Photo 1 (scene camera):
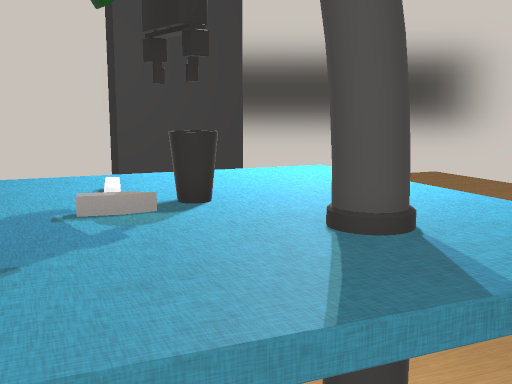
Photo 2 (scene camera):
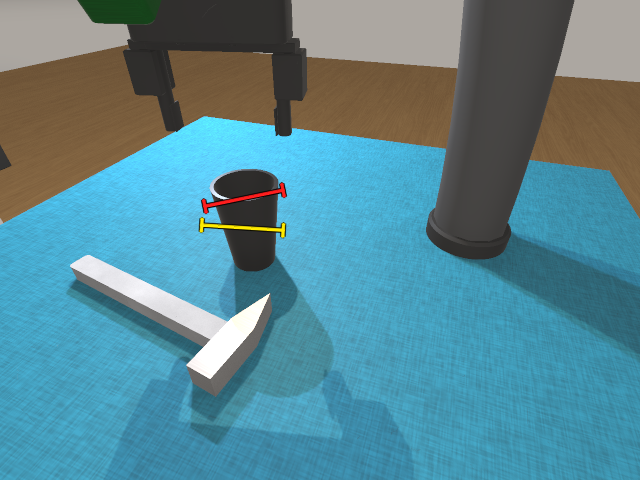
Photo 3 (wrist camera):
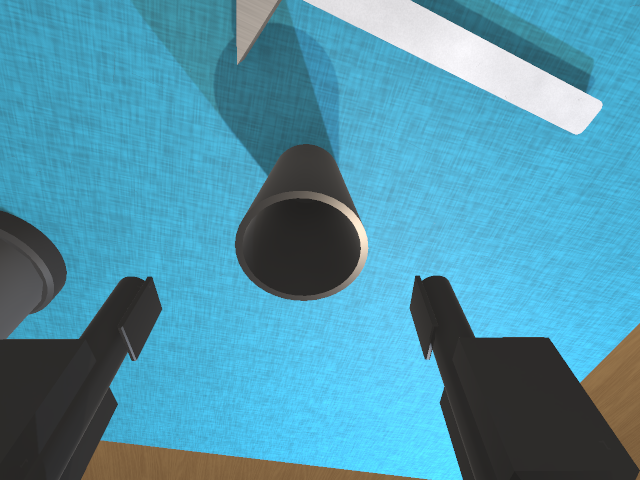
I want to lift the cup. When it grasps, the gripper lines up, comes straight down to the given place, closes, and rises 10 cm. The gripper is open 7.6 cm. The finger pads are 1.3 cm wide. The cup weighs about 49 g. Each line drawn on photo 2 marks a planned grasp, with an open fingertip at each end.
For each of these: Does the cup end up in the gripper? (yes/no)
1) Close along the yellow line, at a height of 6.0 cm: no
